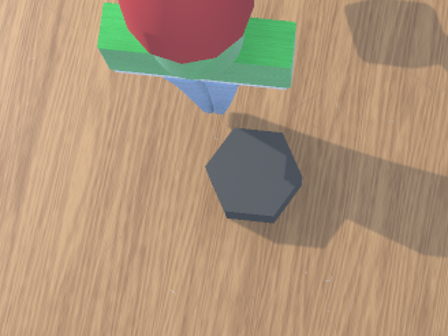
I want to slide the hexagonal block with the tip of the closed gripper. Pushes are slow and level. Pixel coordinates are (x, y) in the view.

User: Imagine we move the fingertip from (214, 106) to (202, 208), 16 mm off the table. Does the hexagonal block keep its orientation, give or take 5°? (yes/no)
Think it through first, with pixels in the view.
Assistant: In the view, it goes mostly down.
The center of mass is at (254, 176).
The push's line passes left of the center of mass.
Pushing down, left of the center of mass, turns it counterclockwise.
Answer: no
